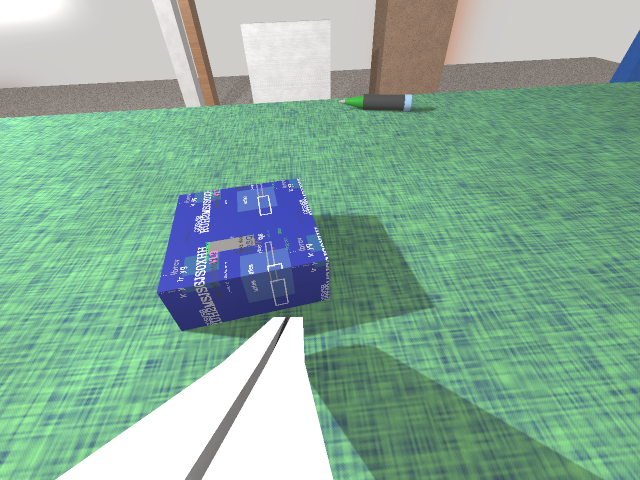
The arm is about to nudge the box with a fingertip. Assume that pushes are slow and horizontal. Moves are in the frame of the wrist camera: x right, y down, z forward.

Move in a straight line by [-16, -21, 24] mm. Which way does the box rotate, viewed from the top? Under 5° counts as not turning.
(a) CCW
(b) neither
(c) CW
b
